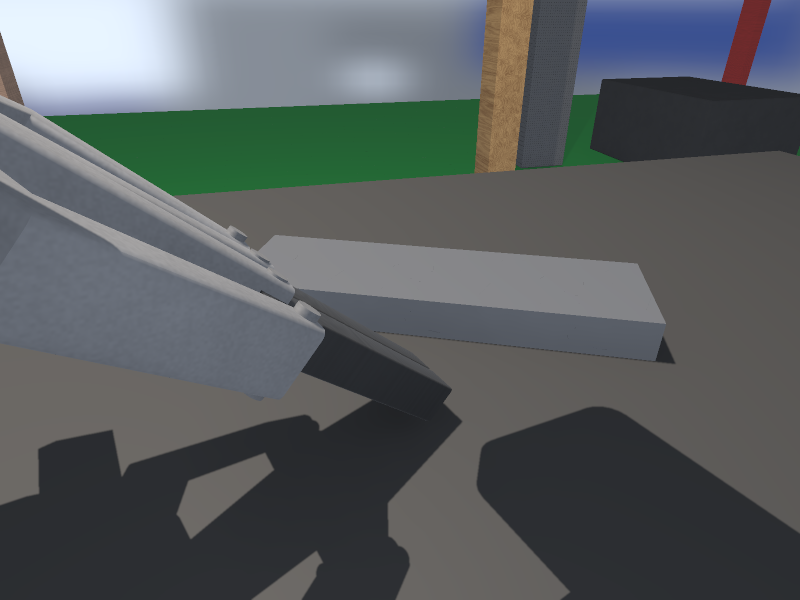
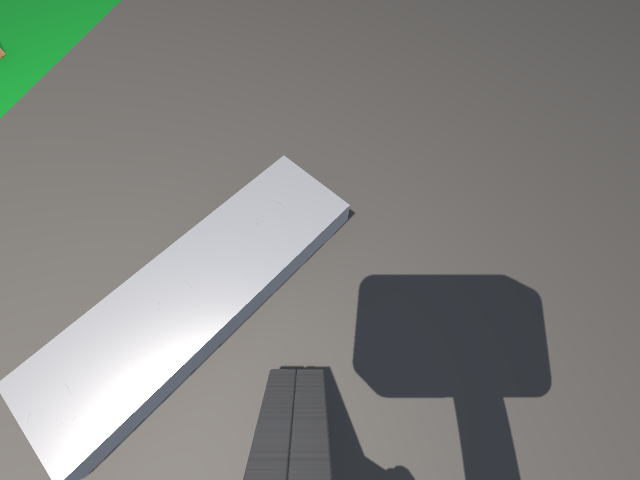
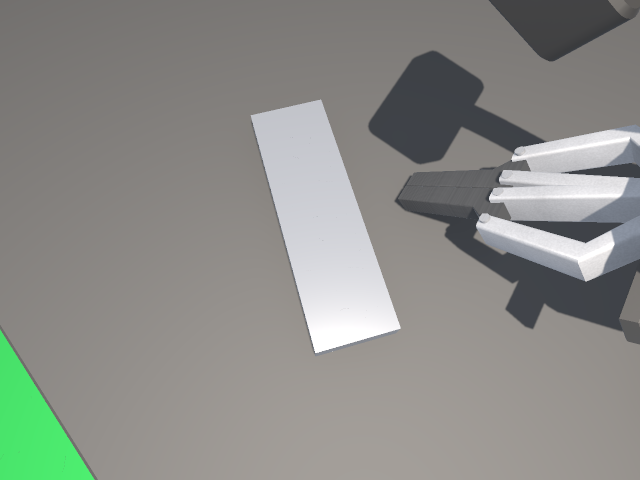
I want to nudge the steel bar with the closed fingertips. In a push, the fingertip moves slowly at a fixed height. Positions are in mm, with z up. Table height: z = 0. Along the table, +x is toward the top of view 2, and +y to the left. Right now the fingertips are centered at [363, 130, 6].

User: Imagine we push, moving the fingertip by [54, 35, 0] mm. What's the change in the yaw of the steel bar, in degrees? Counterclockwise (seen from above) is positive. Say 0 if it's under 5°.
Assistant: 29

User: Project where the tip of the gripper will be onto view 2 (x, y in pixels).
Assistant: [222, 248]

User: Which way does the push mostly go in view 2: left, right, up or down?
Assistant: up
